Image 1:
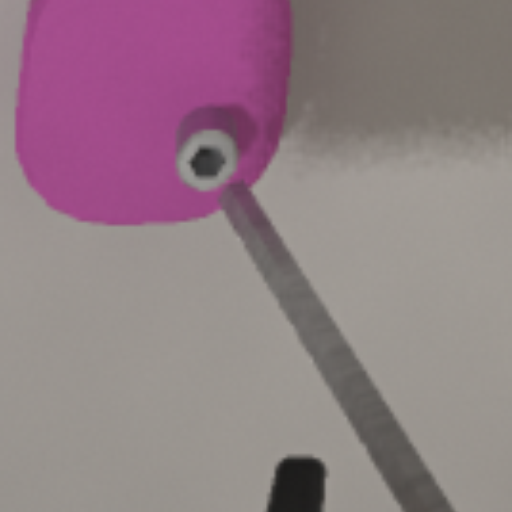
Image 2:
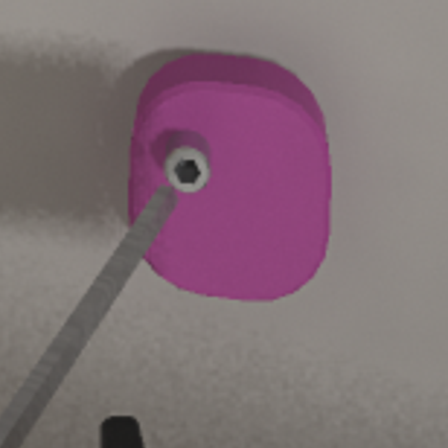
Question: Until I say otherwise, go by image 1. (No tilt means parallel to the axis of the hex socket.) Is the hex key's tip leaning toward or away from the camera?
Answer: It's leaning toward the camera.
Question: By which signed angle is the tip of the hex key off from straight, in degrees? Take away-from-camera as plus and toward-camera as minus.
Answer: -3°
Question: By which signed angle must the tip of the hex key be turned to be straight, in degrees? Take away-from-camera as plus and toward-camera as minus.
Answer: +3°
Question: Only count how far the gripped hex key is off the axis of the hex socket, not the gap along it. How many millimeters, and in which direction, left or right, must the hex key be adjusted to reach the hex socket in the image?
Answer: 3 mm, left
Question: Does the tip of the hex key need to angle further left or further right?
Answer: Further right
